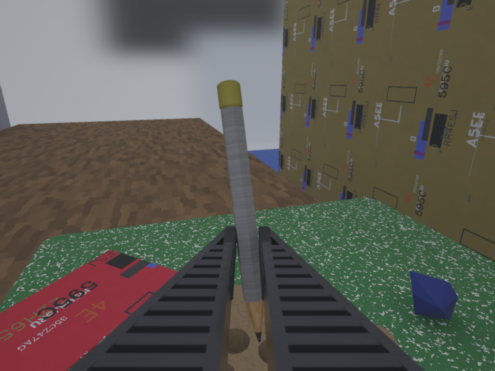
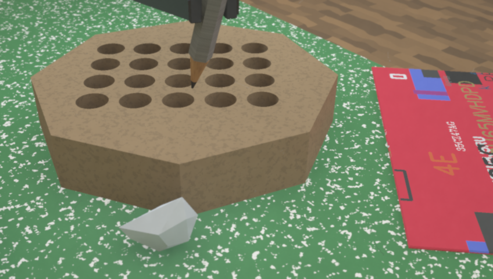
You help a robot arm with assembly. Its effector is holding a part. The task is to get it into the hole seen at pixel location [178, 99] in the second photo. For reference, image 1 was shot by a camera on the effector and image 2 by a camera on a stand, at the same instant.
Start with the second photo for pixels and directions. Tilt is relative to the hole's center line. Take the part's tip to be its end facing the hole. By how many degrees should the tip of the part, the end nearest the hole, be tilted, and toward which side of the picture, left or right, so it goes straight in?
11.3° to the right
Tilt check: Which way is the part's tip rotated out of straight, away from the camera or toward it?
The tip is rotated 16.6° away from the camera.
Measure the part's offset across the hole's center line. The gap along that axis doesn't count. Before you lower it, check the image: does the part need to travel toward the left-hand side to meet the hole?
Yes
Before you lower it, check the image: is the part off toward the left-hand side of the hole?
No
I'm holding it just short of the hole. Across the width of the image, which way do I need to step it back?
To the left.
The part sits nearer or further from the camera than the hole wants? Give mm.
Further, 1.5 mm.
